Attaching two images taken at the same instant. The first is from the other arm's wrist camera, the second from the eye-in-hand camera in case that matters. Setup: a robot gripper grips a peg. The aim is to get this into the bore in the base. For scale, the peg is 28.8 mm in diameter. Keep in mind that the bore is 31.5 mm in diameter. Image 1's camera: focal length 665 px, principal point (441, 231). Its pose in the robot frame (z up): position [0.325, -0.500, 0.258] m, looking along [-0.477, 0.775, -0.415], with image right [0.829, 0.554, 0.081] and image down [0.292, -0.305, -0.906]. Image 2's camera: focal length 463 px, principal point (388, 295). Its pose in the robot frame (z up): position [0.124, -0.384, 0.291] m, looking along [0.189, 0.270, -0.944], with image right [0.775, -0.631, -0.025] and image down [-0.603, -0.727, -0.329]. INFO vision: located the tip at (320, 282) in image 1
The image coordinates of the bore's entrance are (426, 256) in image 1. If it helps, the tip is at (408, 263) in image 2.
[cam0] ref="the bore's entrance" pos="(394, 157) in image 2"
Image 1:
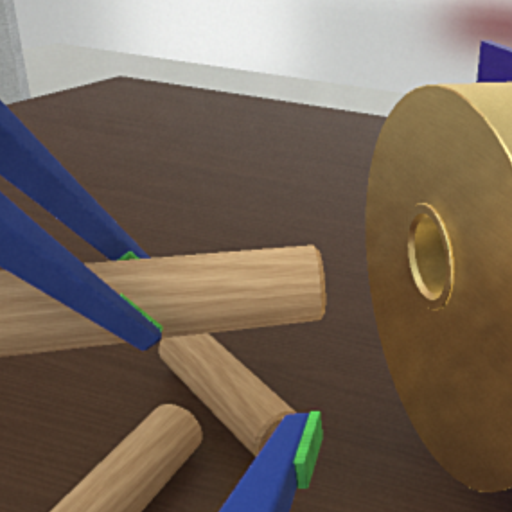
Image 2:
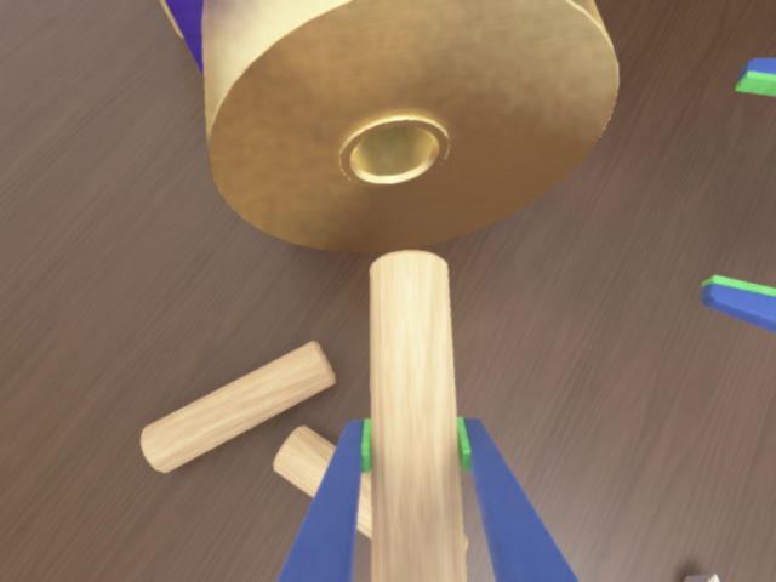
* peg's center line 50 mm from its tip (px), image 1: (181, 295)
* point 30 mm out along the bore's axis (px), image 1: (356, 267)
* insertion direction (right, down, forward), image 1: [0.89, -0.12, 0.44]
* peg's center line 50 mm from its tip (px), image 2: (413, 400)
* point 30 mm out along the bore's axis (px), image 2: (408, 224)
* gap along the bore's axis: 43.4 mm
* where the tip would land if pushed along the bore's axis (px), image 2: (389, 166)
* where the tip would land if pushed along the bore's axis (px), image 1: (422, 266)

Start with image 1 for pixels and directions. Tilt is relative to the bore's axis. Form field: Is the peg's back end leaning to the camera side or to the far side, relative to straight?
The back end leans 8° to the far side.

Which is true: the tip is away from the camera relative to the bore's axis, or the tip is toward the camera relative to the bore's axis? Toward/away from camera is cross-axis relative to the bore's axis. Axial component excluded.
away

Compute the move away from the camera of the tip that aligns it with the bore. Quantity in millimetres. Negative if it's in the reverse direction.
-4.7

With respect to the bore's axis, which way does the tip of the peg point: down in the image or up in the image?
down

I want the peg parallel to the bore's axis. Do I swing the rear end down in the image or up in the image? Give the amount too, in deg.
down, 3°

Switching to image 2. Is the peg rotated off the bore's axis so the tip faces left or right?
right

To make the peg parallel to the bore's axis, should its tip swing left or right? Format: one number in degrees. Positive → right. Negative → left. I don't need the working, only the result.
-9

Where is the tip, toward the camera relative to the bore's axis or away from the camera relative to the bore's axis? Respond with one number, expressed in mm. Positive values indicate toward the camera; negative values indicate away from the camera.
-5.2

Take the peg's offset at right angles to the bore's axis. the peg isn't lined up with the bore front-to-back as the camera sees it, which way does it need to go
forward, toward the camera
